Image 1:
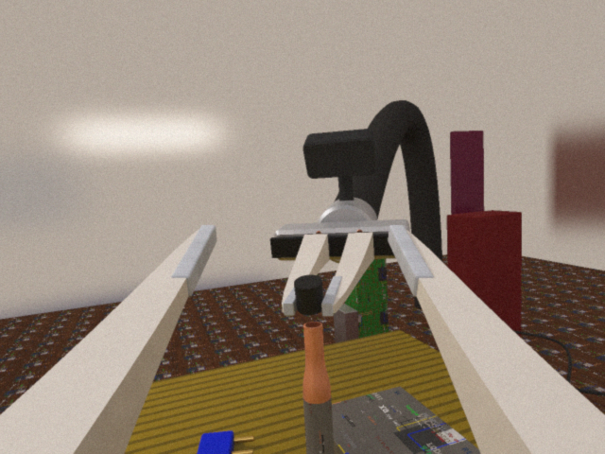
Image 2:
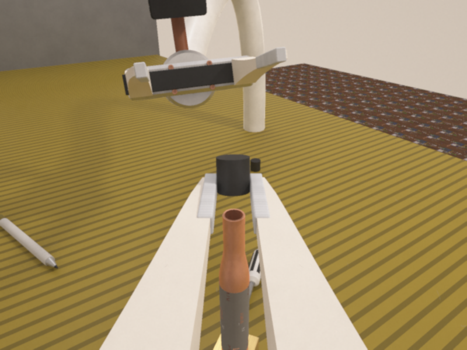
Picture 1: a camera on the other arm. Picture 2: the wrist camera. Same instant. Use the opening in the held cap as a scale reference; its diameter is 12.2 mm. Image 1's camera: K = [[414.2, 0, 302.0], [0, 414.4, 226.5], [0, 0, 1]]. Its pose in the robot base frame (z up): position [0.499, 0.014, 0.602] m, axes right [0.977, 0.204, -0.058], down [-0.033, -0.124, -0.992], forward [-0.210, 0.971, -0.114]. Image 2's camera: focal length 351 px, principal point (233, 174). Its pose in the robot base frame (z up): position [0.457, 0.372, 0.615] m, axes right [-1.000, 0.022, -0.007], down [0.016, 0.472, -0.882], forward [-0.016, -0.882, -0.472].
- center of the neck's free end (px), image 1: (312, 324)
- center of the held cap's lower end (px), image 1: (310, 307)
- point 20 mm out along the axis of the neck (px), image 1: (311, 290)
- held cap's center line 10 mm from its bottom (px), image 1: (309, 291)
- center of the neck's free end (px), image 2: (233, 214)
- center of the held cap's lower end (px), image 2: (233, 191)
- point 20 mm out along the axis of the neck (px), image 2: (233, 177)
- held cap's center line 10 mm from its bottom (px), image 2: (233, 170)
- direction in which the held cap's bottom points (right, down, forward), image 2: [0.02, 0.97, 0.22]
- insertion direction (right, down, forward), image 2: [0.01, 0.88, 0.47]
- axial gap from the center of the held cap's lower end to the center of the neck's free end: 10.8 mm
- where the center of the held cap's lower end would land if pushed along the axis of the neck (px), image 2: (233, 211)
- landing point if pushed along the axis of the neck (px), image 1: (311, 326)

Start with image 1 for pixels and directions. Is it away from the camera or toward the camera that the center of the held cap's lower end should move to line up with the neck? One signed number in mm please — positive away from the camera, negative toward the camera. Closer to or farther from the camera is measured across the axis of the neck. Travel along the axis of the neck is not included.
2.8

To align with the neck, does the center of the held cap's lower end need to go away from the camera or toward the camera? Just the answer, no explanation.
away

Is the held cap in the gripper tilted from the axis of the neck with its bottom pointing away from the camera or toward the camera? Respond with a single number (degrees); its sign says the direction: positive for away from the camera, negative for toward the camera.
15

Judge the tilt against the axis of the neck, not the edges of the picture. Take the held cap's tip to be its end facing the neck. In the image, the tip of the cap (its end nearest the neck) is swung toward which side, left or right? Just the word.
right

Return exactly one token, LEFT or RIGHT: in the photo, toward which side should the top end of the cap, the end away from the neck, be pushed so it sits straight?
RIGHT

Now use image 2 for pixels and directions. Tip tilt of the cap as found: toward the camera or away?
As found, the tip is tilted 15° toward the camera.

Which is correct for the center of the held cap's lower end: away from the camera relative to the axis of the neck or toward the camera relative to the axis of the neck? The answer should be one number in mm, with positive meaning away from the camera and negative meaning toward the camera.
2.9

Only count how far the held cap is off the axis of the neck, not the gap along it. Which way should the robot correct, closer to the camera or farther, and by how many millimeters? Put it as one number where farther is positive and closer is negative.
-2.9 mm
